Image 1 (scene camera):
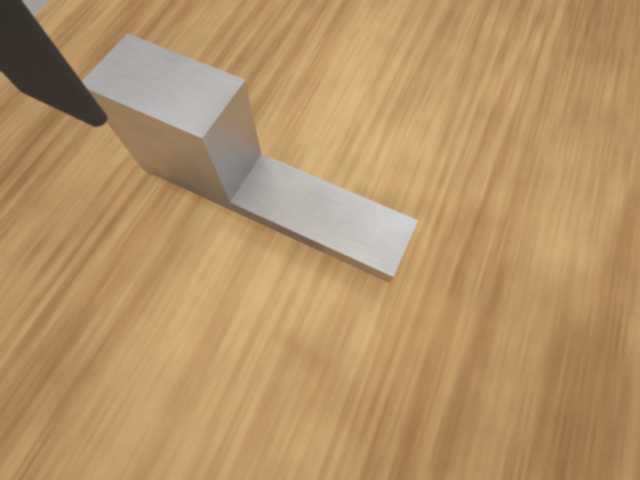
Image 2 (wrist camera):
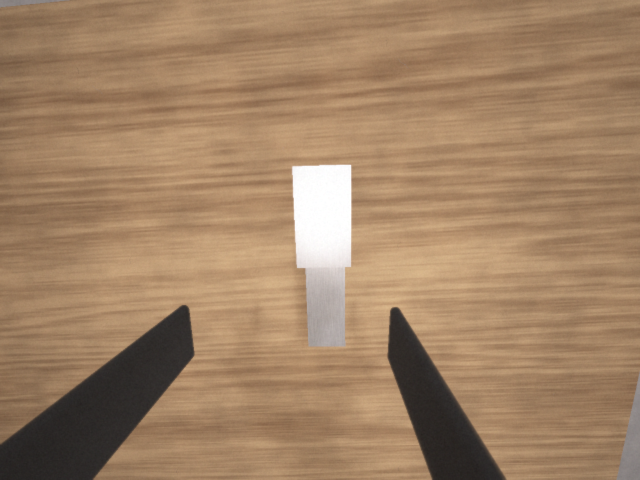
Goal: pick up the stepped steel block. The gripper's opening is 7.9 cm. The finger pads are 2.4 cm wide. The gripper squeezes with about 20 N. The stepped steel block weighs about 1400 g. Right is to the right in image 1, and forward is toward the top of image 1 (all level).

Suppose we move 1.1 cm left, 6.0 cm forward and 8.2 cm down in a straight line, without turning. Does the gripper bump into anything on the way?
Yes.
